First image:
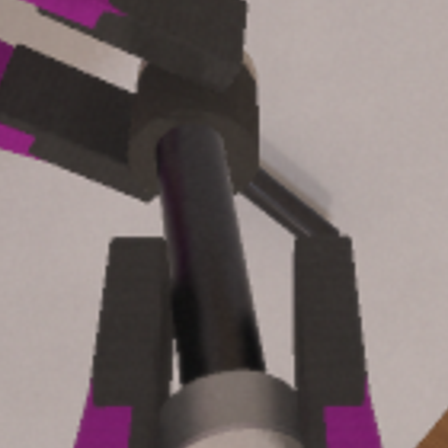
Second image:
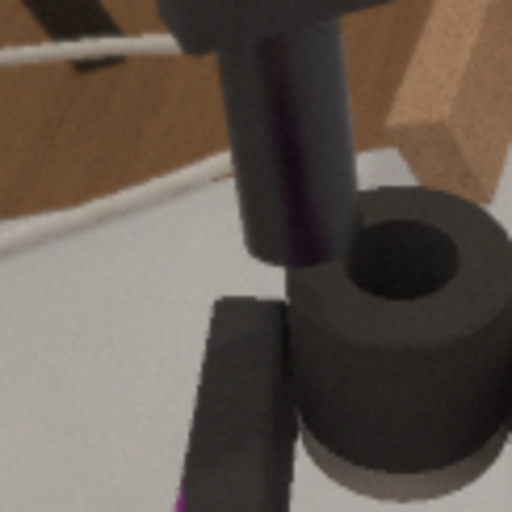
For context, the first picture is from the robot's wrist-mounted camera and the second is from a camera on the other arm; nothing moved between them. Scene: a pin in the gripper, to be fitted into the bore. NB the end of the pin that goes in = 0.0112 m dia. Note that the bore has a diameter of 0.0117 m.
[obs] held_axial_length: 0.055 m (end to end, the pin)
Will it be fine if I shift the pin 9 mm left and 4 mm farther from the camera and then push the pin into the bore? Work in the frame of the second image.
Not yet. That move goes the wrong way. Swing the pin's tail end 3° right and 8° closer to the camera, pivoting on its leading end. Shift the pin 9 mm right and 4 mm farther from the camera. Then slide it straight in.
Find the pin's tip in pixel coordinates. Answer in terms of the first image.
[189, 149]
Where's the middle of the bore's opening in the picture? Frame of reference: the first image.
[193, 161]
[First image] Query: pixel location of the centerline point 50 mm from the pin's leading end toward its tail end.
[231, 433]
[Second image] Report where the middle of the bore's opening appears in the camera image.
[401, 258]
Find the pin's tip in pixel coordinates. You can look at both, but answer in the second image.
[303, 232]
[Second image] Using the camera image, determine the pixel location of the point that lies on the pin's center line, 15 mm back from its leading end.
[284, 89]
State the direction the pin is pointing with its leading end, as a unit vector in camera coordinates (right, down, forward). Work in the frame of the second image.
[0.09, 0.90, 0.43]
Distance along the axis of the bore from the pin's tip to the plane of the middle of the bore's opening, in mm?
7 mm
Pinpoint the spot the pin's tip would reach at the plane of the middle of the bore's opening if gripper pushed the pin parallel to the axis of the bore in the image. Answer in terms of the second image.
[307, 290]
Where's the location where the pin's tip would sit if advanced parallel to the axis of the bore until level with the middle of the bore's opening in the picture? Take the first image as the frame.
[191, 118]
